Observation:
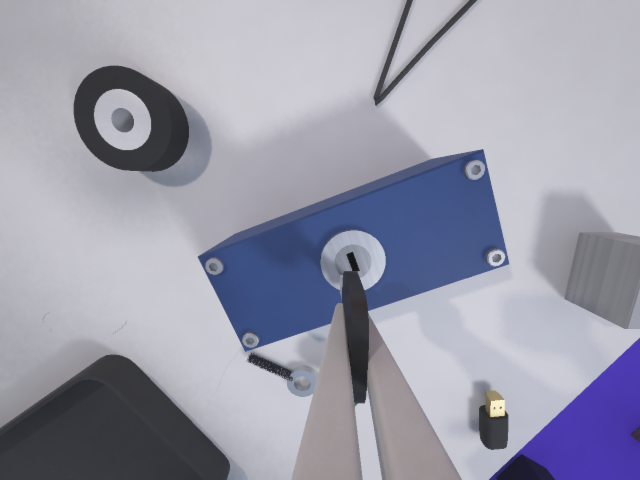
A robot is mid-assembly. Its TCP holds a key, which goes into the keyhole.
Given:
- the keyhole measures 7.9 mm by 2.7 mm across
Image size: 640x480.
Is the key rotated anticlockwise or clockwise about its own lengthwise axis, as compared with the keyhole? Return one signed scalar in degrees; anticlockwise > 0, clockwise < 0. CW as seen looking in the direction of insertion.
-20.8

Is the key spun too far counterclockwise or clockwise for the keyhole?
Clockwise

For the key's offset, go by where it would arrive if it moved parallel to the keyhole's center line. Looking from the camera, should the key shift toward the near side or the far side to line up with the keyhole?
Near side

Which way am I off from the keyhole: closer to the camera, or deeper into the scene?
Deeper into the scene.

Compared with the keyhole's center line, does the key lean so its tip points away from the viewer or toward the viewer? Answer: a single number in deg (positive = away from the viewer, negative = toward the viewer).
0.0

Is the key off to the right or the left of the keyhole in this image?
The left

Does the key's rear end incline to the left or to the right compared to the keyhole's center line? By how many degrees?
0.0°

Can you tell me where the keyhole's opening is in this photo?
[353, 262]

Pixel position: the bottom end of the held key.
[342, 281]

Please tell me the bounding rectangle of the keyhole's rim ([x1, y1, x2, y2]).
[345, 251, 359, 273]

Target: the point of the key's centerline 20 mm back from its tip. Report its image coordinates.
[347, 307]

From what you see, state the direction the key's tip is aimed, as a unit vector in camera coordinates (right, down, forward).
[0.01, -0.23, 0.97]

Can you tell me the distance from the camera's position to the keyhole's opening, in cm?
9.7 cm

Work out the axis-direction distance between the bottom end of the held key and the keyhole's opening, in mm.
0.1

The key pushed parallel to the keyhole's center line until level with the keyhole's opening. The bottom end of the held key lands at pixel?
[342, 281]

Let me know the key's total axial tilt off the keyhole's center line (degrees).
0.0

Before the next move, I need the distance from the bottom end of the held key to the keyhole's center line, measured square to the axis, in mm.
8.3
